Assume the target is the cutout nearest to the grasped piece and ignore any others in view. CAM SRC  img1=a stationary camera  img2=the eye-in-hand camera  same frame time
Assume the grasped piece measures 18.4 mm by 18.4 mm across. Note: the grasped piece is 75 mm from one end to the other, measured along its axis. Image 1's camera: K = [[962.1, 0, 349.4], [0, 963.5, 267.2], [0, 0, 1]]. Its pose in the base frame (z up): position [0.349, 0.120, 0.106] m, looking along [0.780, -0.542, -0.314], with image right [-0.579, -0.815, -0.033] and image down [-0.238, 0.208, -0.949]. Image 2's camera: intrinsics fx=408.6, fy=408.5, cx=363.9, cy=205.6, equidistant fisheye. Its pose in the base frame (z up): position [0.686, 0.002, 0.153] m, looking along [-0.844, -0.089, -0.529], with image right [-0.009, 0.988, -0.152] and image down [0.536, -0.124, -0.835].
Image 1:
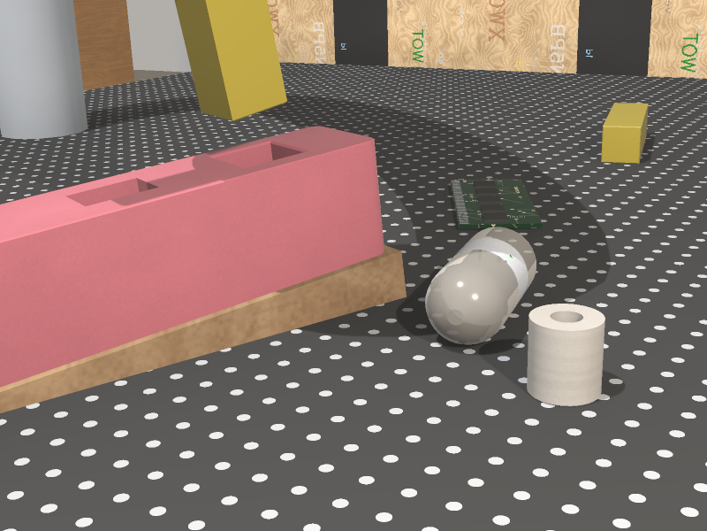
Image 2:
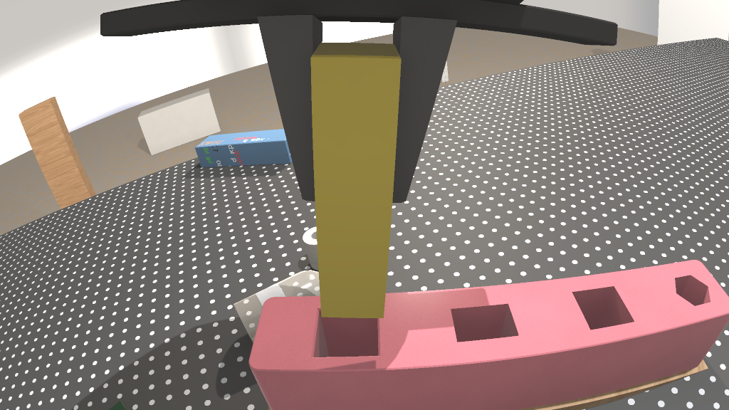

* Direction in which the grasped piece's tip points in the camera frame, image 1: [0.17, 0.89, 0.42]

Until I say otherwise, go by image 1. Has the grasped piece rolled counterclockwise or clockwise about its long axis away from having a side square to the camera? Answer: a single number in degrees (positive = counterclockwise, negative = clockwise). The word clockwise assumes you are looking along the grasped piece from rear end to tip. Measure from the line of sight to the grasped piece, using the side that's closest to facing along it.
+27.8

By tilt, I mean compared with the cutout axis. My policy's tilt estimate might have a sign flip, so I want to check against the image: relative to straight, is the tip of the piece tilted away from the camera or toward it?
The tip is tilted away from the camera.

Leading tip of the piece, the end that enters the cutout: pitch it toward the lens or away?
Toward the lens

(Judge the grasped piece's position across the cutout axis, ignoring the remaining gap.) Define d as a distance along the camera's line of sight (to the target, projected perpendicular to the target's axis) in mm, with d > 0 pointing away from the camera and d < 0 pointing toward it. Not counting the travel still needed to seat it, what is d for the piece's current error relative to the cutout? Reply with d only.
-3

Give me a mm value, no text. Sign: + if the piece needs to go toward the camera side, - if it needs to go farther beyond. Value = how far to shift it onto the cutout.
-3
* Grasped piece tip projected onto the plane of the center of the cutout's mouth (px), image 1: (250, 157)

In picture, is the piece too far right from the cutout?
No

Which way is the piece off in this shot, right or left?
It's off to the left.
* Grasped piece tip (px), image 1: (244, 108)
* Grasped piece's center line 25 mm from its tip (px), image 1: (225, 21)
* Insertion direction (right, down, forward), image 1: [0.10, 0.93, 0.36]
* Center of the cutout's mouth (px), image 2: (346, 331)
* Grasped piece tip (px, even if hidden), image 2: (353, 297)
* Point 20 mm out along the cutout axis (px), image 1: (249, 86)
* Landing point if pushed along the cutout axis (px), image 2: (357, 327)
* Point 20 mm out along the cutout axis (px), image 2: (340, 288)

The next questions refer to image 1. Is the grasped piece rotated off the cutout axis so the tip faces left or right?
Right

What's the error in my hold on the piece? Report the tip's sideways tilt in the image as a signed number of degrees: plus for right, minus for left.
4.4°
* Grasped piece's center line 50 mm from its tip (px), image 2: (354, 148)
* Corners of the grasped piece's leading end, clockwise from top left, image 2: (327, 278), (380, 279), (382, 318), (322, 317)
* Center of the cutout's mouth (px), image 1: (258, 153)
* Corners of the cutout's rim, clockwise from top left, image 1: (211, 156), (270, 141), (306, 150), (245, 167)
